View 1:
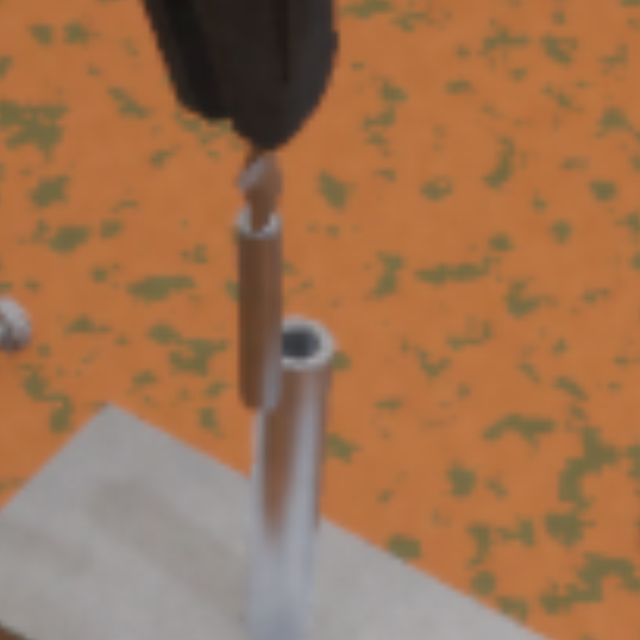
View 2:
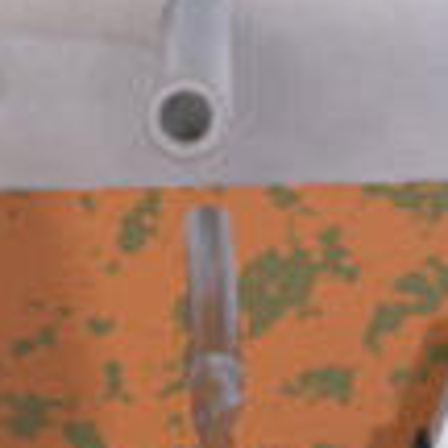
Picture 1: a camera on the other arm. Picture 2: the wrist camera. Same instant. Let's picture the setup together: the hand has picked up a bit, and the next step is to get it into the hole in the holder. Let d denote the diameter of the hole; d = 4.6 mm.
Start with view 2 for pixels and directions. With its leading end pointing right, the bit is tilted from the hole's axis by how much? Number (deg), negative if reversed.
-3
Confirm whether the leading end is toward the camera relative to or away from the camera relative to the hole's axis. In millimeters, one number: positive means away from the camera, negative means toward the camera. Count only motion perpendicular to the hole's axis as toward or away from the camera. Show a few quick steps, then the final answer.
View 2: leading end at (207, 223), hole at (185, 119)
View 1: leading end at (260, 397), hole at (297, 341)
Let g be the gap along the axis, d the offset away from view 2's camera, and s the offset to the right in view 2
s ≈ 2.7 mm
In view 2 it looks 9.2 mm out along the axis: 0.24 g + 0.97 d - 0.03 s = 9.2
In view 1 it looks -6.0 mm out along the axis: 0.7 g - 0.57 d - 0.42 s = -6.0
Solving: g = 0.7 mm, d = 9.4 mm
Final answer: 9.4
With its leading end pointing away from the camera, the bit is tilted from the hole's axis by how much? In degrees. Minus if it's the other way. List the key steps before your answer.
If it were straight, the bit would be seen about 17° from end-on
It's seen about 25° from end-on
Its tail end leans 25 - 17 = 8° away from the camera, so its leading end points toward the camera
Final answer: -8
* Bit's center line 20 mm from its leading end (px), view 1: (259, 277)
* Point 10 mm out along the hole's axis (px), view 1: (303, 272)
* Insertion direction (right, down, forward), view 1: [-0.08, 0.69, 0.72]
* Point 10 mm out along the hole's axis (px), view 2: (182, 148)
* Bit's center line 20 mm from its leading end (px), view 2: (213, 327)
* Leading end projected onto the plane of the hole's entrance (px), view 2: (208, 221)
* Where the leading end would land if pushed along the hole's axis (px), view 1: (260, 402)
